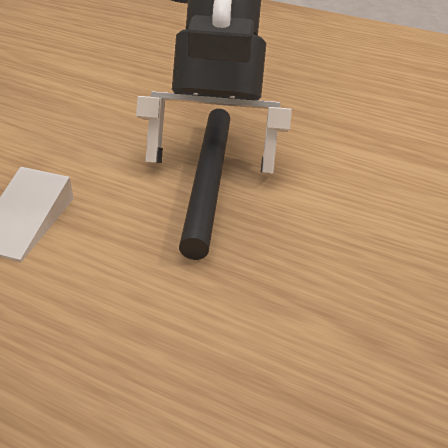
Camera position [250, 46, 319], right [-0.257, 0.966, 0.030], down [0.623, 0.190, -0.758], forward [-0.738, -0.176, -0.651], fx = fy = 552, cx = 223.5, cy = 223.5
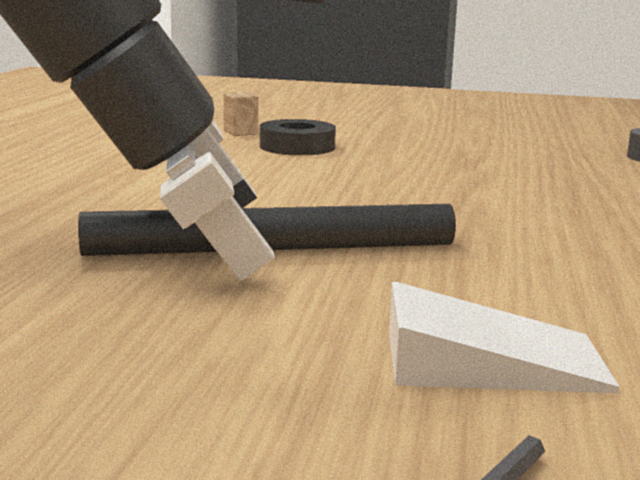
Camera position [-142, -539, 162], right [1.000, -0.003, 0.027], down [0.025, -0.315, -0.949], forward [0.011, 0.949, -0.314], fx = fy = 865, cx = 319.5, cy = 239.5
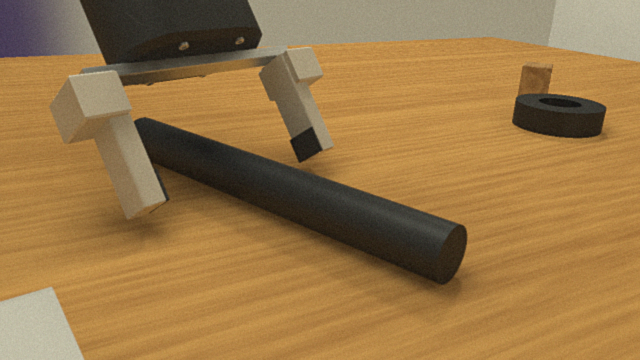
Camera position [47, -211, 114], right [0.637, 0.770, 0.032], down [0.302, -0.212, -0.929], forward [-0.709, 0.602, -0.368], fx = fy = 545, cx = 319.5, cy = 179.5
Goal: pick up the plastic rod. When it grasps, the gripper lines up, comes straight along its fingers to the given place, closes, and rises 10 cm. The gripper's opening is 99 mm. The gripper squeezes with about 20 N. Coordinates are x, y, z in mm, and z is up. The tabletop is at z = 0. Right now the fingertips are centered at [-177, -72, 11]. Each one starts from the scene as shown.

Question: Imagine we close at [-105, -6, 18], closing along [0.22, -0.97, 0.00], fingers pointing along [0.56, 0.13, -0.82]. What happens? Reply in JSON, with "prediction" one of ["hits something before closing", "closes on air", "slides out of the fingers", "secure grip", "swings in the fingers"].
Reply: {"prediction": "hits something before closing"}

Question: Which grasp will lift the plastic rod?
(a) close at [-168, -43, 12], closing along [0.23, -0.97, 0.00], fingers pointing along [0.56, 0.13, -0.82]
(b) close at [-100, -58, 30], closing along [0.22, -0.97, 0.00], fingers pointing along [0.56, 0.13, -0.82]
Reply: (a)

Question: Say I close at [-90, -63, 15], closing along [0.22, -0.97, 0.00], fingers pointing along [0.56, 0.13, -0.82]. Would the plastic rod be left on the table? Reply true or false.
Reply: false

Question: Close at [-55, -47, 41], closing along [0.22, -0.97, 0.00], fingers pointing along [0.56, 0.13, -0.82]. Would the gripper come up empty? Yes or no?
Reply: Yes

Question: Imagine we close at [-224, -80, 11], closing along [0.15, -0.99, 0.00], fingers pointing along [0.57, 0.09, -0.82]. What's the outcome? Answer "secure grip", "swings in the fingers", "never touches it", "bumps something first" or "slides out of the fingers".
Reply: secure grip

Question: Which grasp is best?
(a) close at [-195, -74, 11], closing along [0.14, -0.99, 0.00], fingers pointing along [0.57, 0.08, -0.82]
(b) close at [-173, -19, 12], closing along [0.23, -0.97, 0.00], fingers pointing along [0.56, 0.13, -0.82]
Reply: (a)

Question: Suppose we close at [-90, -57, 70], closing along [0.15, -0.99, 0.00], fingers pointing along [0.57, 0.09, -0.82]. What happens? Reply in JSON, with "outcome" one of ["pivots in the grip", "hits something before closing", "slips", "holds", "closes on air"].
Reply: {"outcome": "closes on air"}

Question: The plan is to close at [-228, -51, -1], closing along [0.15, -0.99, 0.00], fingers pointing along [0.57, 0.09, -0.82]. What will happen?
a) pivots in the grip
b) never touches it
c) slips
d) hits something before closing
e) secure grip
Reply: d

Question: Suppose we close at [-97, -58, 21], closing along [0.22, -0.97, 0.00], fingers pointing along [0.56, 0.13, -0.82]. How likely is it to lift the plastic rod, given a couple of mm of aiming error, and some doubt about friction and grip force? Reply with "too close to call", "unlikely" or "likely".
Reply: too close to call

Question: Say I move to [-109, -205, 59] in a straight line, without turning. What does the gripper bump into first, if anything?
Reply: The plastic rod
